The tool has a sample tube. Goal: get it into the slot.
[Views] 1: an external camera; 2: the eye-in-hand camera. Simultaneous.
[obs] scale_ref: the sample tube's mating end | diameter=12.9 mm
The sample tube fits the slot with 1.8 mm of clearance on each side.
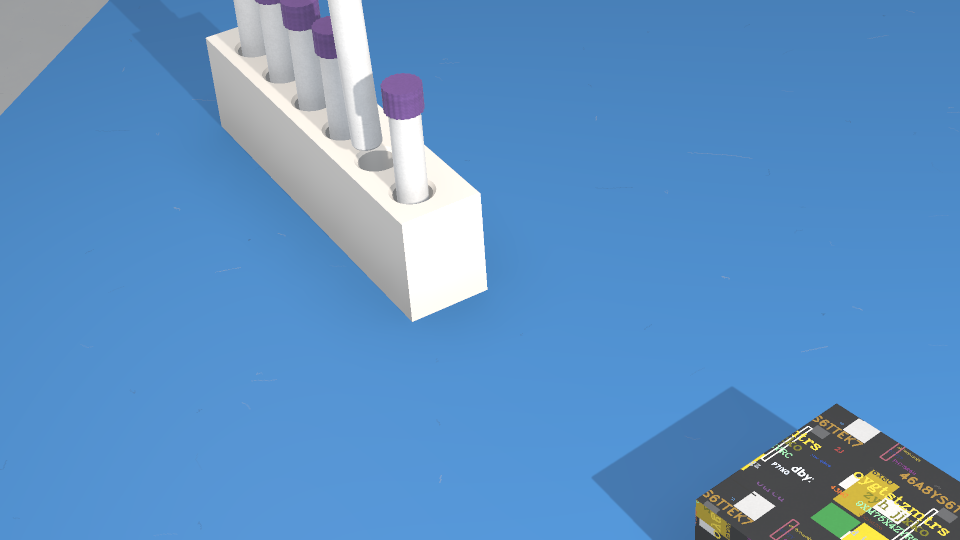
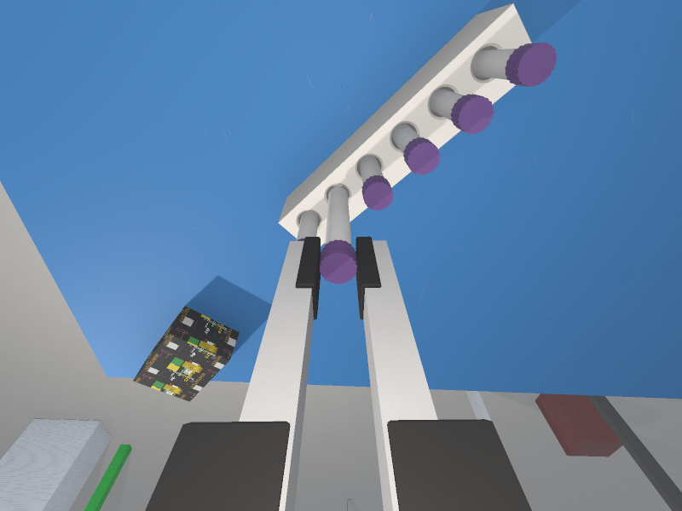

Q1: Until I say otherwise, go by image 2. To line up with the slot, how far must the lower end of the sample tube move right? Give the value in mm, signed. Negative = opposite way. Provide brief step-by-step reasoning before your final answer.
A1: Tip at [338, 195], slot at [337, 196]
Gap along the axis ≈ 7.2 mm
Pushed straight in, it lands at [338, 191]
Its miss has a component of 0.2 px right
Scale that way ≈ 1.42 px/mm
Offset = 0.2 / 1.42 = 0.1 mm
So: -0.1

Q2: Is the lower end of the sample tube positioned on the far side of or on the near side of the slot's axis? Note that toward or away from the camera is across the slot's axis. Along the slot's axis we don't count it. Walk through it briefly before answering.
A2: Image 2: tip at [338, 195], slot at [337, 196]
Image 1: tip at [367, 143], slot at [377, 158]
Let g be the gap along the axis, d the offset away from image 2's camera, and s the offset to the right in image 2
s ≈ 0.2 mm
In image 2 it looks -0.5 mm out along the axis: 0.38 g + 0.93 d = -0.5
In image 1 it looks 6.7 mm out along the axis: 0.84 g - 0.16 d + 0.52 s = 6.7
Solving: g = 7.2 mm, d = -3.5 mm
So: Near side

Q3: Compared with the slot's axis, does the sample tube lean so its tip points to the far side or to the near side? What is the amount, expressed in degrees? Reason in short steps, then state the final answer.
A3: If it were straight, the sample tube would be seen about 22° from end-on
It's seen about 20° from end-on
Its tail end leans 22 - 20 = 2° to the near side, so its tip points to the far side
So: 2 degrees to the far side
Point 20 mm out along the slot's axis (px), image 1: [372, 117]
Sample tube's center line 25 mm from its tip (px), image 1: [359, 91]
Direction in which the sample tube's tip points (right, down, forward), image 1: [0.09, 0.79, 0.60]
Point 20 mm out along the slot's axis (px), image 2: [338, 208]
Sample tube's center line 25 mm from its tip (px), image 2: [338, 209]
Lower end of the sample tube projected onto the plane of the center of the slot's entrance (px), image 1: [369, 157]
